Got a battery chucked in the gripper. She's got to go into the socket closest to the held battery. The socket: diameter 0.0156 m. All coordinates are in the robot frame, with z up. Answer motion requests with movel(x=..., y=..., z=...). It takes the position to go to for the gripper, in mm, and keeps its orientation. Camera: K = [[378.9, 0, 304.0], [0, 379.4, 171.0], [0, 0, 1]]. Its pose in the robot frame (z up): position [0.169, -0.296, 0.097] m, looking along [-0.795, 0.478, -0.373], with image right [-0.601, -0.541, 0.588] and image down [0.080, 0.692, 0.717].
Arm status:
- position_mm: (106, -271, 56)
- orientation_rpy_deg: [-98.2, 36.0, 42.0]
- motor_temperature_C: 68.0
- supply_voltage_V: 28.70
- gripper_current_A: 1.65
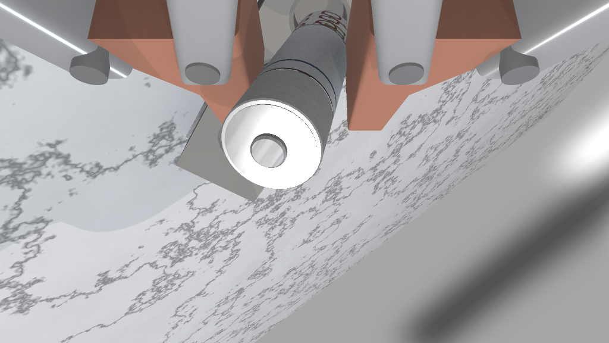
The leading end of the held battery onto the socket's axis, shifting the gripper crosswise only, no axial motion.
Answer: movel(x=106, y=-271, z=56)

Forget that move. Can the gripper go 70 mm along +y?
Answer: movel(x=106, y=-201, z=56)

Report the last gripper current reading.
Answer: 1.65 A
